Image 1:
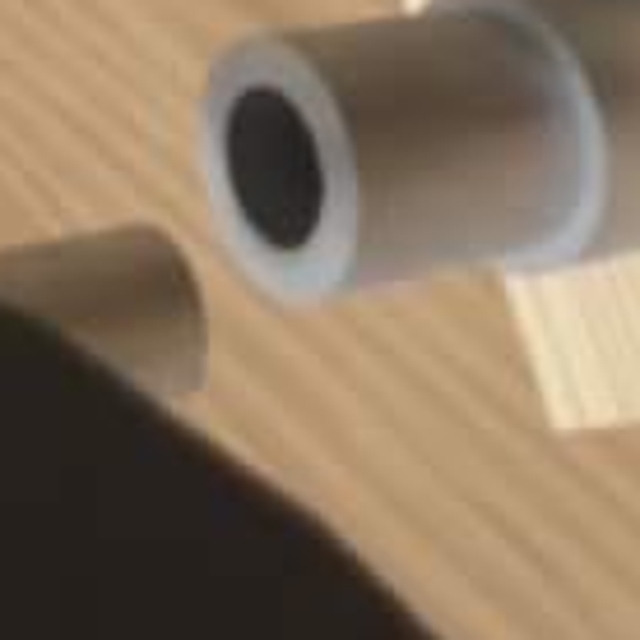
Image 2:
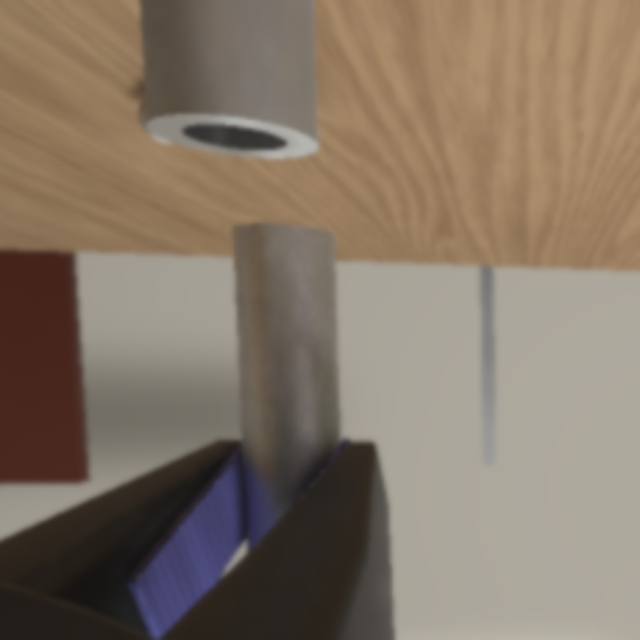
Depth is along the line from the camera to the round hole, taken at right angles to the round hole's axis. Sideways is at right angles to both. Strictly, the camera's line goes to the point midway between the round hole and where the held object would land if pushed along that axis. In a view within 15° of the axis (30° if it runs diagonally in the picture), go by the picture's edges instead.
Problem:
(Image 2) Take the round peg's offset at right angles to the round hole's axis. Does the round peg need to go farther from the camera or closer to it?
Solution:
Farther from the camera, by 7 mm.
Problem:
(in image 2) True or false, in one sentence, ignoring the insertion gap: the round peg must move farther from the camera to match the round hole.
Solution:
True, it must move farther from the camera.
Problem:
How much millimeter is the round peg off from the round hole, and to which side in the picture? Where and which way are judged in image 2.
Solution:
6 mm to the right
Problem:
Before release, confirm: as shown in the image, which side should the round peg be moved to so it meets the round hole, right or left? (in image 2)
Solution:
Left
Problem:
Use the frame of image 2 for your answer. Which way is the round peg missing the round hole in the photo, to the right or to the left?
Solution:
It's missing it to the right.
